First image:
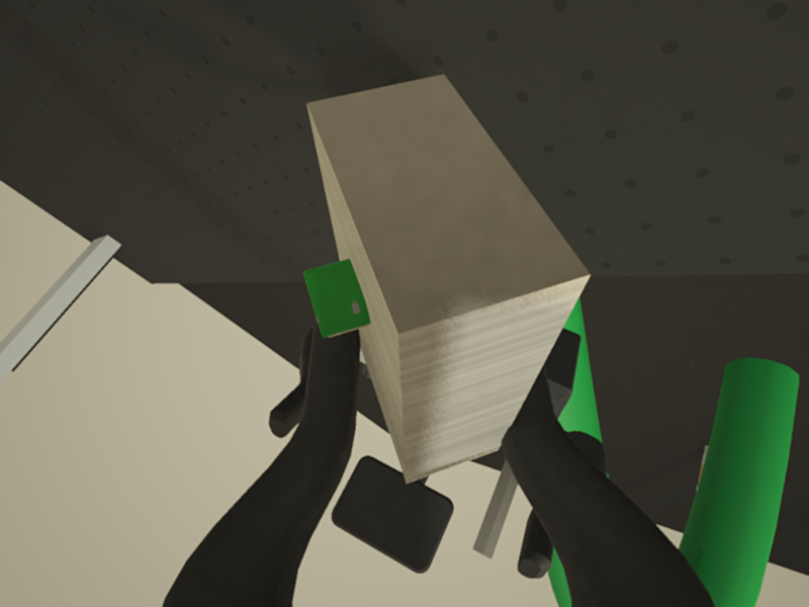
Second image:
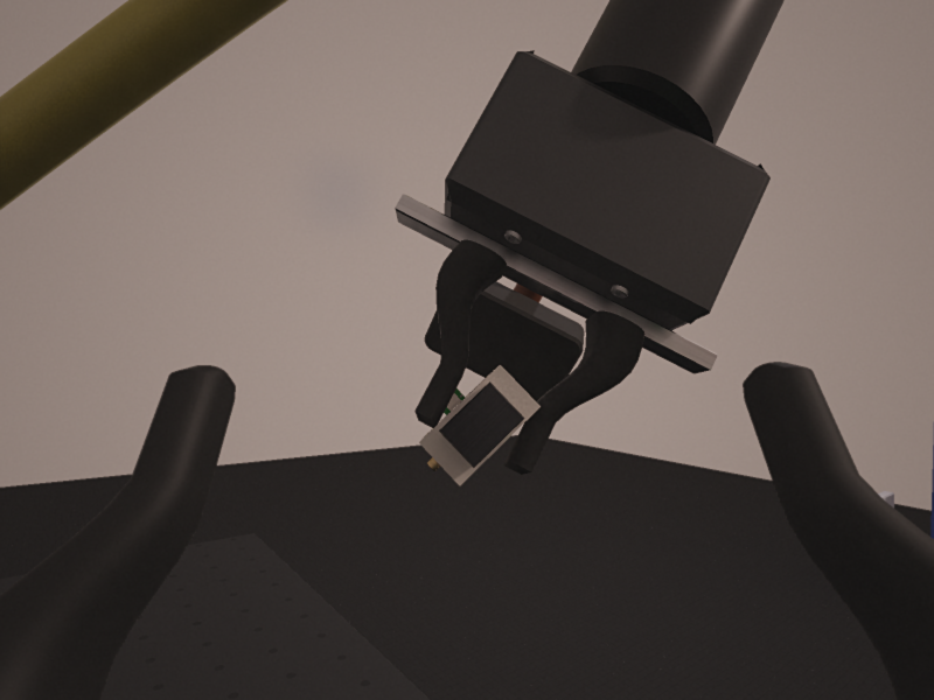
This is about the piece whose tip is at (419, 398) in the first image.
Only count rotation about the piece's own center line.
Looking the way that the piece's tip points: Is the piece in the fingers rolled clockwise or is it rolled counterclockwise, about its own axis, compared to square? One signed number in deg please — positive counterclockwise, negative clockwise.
19

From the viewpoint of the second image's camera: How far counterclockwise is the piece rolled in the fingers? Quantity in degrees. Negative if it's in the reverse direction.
-19

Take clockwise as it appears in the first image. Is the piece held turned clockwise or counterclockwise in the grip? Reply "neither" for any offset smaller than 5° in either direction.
counterclockwise
